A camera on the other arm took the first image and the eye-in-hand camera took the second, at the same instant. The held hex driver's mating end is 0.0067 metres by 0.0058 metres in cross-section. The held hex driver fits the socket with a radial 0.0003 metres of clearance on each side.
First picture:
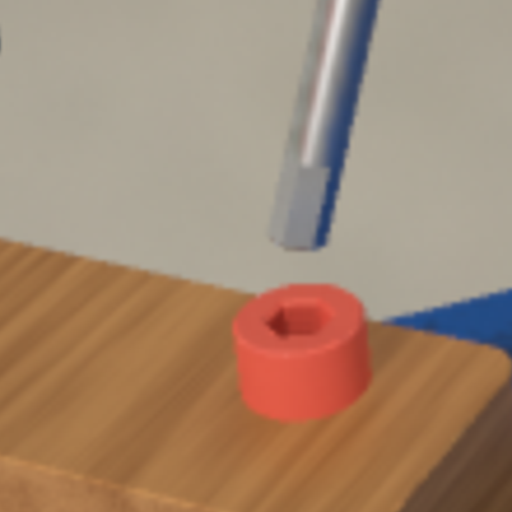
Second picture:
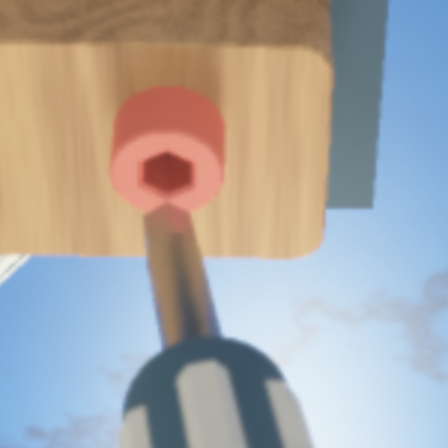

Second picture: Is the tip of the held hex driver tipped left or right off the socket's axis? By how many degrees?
Left, 6°
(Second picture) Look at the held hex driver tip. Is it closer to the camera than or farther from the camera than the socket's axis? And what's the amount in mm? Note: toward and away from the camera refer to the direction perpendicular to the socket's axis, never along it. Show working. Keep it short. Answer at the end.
The second picture: tip at (166, 225), socket at (166, 175)
The first picture: tip at (296, 243), socket at (299, 316)
Let g be the gap along the axis, d the offset away from the second picture's camera, and s the offset to the right in the second picture
s ≈ 0.4 mm
In the second picture it looks 6.2 mm out along the axis: 0.67 g + 0.74 d = 6.2
In the first picture it looks 8.2 mm out along the axis: 0.84 g - 0.43 d - 0.34 s = 8.2
Solving: g = 9.7 mm, d = -0.4 mm
=> Closer, 0.4 mm
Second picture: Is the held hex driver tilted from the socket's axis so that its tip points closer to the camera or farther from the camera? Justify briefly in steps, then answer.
If it were straight, the held hex driver would be seen about 44° from end-on
It's seen about 24° from end-on
Its tail end leans 44 - 24 = 20° closer to the camera, so its tip points farther from the camera
=> Farther
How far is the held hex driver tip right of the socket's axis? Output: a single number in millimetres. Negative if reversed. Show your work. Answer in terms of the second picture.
Tip at (166, 225), socket at (166, 175)
Gap along the axis ≈ 9.7 mm
Pushed straight in, it lands at (170, 172)
Its miss has a component of 3.2 px right
Scale that way ≈ 7.82 px/mm
Offset = 3.2 / 7.82 = 0.4 mm
=> 0.4
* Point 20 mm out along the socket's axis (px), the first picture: (281, 164)
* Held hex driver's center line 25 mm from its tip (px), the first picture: (342, 30)
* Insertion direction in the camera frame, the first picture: [0.00, 0.90, 0.44]
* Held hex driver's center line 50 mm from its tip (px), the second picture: (210, 427)
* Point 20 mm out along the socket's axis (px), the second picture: (159, 287)
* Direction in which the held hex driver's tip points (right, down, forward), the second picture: [-0.12, -0.30, 0.95]
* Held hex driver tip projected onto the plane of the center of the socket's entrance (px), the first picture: (304, 315)
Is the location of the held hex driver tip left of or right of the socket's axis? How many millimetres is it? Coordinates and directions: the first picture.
Right, 0.6 mm
